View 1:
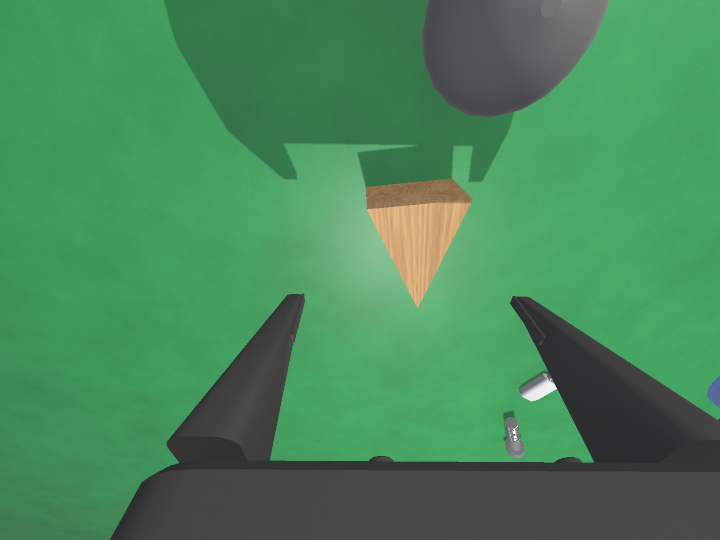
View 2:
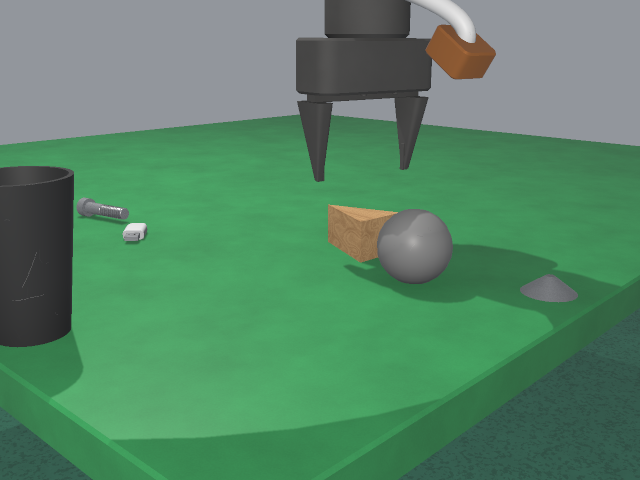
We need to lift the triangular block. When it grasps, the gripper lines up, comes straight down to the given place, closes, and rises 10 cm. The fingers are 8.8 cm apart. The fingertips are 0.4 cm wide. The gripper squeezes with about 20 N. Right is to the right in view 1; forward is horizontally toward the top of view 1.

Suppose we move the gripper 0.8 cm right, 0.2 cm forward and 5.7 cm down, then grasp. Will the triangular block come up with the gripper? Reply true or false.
true

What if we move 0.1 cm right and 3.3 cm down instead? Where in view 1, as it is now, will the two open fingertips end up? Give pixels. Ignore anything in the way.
[317, 257] and [484, 258]

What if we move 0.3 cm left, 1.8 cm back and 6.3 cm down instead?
[319, 257] and [453, 259]

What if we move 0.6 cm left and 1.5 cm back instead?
[294, 322] and [487, 324]

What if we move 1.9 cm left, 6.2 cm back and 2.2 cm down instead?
[291, 352] and [434, 354]

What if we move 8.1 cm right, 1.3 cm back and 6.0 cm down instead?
[451, 252] and [589, 254]

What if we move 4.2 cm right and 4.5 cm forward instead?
[416, 191] and [677, 194]

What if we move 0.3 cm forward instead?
[304, 291] and [514, 293]

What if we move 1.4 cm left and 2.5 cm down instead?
[285, 265] and [460, 267]
